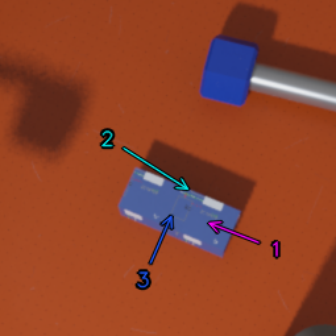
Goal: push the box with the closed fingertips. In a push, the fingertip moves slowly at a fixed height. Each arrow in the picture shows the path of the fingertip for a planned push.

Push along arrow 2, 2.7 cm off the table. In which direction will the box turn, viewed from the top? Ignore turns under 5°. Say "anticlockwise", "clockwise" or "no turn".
no turn
